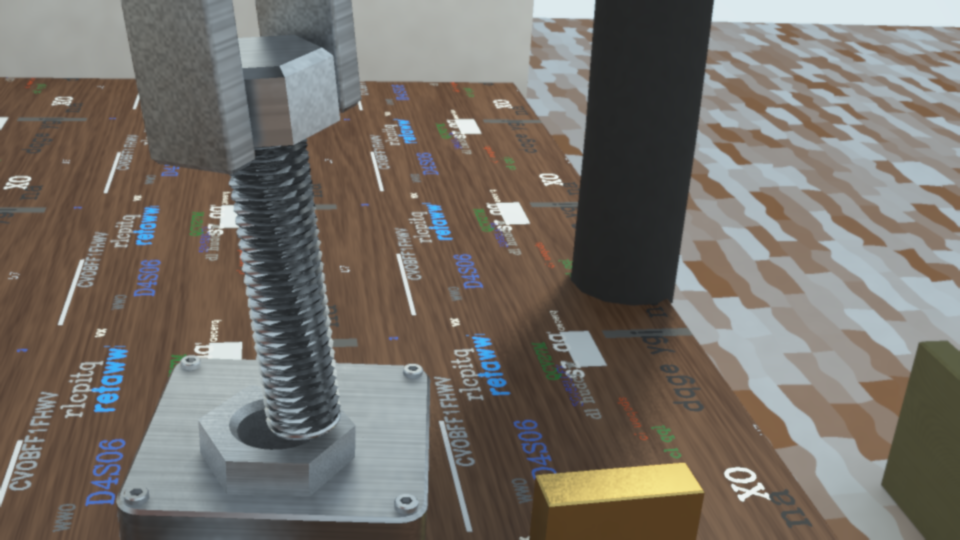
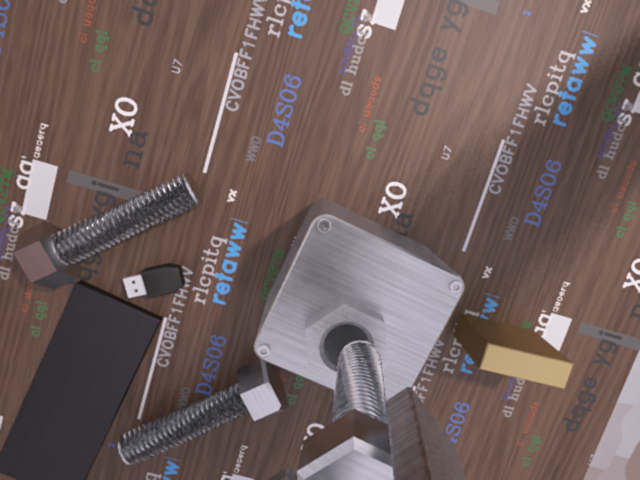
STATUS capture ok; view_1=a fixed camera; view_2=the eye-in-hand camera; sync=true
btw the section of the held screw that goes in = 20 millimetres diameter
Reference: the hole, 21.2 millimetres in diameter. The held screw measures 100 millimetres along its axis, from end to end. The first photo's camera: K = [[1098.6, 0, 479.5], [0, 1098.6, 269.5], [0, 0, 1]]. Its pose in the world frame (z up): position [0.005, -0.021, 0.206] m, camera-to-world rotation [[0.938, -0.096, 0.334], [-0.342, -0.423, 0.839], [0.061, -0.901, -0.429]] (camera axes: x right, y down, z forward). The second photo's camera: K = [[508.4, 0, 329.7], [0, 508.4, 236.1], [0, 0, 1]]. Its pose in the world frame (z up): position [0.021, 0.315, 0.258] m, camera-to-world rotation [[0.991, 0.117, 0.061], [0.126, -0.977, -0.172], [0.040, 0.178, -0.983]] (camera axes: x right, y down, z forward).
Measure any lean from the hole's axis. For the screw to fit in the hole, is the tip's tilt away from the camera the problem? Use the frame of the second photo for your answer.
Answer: Yes

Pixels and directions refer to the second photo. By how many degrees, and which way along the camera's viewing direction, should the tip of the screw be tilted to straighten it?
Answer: 3.5° toward the camera

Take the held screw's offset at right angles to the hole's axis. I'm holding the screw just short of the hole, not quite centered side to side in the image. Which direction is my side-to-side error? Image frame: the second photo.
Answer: Rightward.

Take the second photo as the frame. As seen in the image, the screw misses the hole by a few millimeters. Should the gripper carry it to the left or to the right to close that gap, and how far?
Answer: To the left, 4.9 mm

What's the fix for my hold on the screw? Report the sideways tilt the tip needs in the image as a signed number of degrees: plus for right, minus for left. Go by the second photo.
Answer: -5.3°

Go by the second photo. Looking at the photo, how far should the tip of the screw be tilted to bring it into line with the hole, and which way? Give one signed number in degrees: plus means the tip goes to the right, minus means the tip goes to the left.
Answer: -5.3°

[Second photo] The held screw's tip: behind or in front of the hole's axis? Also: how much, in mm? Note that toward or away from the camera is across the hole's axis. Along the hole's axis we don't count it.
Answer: Behind, 6.2 mm

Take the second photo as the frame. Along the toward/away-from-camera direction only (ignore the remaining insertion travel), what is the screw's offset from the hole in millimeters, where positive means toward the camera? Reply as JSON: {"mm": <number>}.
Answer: {"mm": -6.2}

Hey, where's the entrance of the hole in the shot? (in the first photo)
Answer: [277, 422]

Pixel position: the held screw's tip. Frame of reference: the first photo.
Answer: [304, 420]

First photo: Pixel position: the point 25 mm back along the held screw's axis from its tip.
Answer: [293, 338]

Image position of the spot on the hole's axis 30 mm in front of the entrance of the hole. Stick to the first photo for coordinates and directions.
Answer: [275, 323]

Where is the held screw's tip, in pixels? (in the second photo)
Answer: [360, 360]

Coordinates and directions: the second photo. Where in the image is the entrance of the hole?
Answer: [346, 347]

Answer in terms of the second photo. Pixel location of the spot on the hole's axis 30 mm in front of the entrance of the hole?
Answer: [352, 377]

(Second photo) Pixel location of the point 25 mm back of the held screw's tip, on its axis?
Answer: [360, 383]

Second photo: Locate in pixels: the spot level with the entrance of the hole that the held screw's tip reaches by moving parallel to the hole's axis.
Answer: [359, 358]

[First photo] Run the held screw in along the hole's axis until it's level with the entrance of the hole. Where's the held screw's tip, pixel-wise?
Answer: [304, 427]

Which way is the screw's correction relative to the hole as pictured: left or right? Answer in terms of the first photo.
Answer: Left

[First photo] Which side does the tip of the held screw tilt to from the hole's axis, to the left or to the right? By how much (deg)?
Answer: Right, 6.3°

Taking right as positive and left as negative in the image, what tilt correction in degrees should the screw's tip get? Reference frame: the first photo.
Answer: -6.3°
